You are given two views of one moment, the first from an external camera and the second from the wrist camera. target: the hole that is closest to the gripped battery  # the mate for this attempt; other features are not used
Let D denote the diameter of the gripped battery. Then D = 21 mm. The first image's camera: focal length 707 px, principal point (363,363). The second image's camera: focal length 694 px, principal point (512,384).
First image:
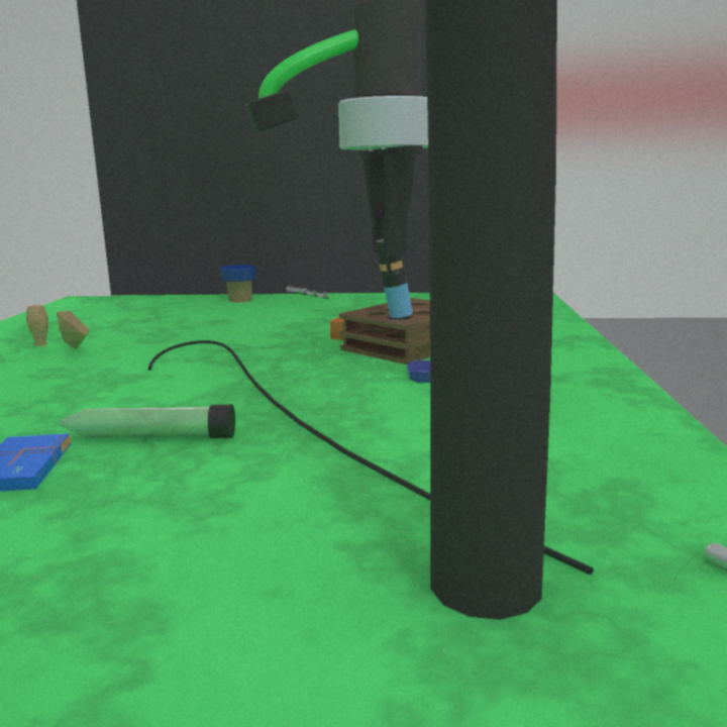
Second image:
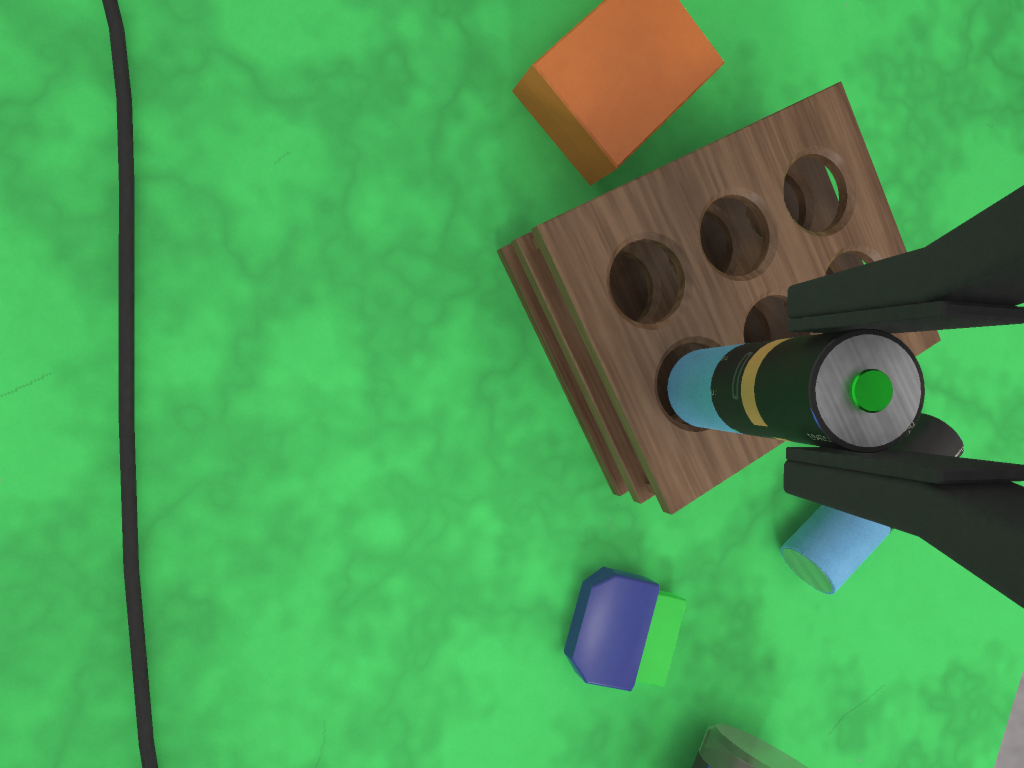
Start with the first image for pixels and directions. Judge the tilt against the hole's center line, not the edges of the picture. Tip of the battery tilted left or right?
Right
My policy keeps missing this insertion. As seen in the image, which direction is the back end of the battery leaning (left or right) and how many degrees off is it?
Left, 10 degrees
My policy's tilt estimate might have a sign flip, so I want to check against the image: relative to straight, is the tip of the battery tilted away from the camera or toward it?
The tip is tilted away from the camera.
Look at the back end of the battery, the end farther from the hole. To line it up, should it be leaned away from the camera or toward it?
Away
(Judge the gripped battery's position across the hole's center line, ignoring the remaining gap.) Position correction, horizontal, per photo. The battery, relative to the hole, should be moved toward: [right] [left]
Left
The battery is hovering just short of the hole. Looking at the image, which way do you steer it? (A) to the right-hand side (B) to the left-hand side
B
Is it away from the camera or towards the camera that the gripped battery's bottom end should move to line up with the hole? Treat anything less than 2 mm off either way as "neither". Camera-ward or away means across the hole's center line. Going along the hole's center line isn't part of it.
neither
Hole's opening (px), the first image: (399,316)
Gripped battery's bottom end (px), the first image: (401,314)
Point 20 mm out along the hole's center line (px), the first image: (399,295)
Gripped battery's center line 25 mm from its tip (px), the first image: (396,288)
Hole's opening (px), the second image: (697,384)
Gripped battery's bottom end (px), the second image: (704,388)
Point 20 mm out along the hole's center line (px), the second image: (743,384)
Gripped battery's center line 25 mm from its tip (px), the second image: (747,388)
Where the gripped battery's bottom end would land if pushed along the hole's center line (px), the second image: (700,388)
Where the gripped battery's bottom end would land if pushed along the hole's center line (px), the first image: (401,316)
